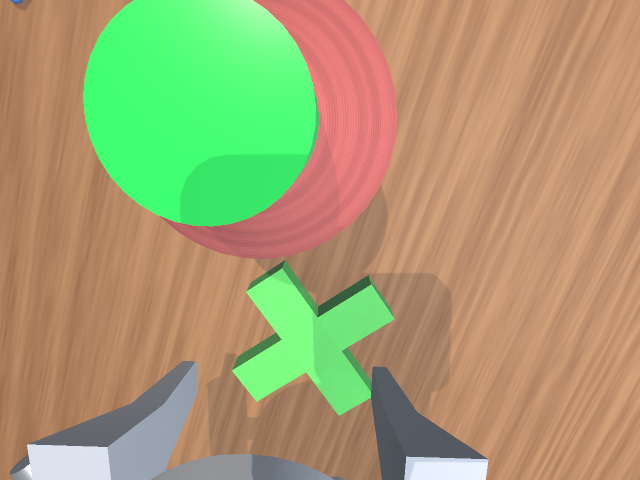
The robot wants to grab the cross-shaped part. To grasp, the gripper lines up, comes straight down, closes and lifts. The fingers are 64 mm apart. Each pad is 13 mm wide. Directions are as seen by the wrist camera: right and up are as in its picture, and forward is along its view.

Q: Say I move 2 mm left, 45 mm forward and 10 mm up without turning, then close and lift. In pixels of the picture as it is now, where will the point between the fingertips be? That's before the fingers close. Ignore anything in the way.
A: (287, 325)

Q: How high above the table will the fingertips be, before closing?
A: 3 mm

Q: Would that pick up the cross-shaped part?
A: No.
